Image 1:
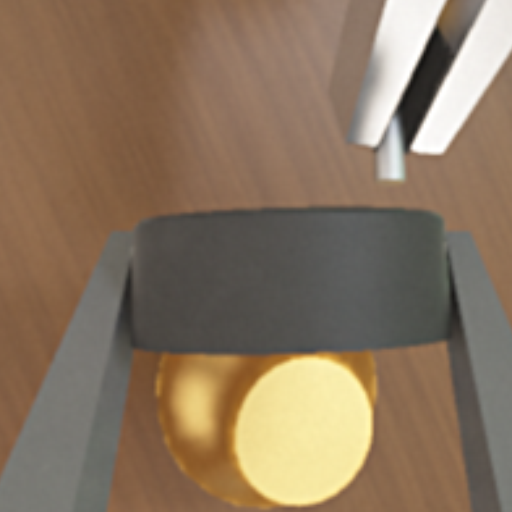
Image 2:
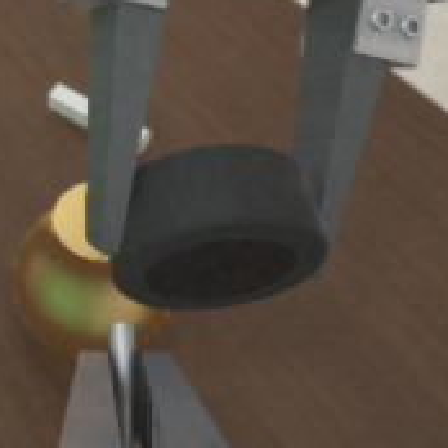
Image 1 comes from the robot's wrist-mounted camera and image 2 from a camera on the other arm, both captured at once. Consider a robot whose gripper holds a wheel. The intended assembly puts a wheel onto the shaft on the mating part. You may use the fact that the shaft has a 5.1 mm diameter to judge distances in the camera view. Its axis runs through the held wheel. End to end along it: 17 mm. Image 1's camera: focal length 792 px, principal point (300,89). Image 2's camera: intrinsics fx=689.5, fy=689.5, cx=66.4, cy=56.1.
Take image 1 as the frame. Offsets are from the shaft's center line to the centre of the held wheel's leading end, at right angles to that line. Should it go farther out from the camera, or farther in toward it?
Farther out from the camera, 15.1 mm.
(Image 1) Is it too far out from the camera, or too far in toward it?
Too far in toward the camera, 15.1 mm.
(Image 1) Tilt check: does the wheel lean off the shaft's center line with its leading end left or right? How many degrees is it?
2 degrees left
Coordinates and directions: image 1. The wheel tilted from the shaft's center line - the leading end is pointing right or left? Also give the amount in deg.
2 degrees left
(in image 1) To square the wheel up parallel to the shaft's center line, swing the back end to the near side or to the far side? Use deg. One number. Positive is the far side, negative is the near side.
-6
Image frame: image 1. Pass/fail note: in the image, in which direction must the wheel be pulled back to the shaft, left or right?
Right
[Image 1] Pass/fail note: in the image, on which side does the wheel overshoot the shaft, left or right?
Left
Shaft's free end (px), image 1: (389,181)
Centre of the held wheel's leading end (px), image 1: (289,219)
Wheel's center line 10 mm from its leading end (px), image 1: (290,290)
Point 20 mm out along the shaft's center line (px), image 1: (392,306)
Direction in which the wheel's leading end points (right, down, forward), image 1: [-0.03, -0.97, 0.23]
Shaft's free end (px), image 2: (121,326)
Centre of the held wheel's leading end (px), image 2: (219,271)
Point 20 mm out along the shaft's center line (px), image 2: (117,234)
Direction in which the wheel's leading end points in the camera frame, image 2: [0.07, 0.76, -0.64]
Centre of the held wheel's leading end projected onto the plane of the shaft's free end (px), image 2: (225,316)
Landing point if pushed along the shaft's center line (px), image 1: (290,159)
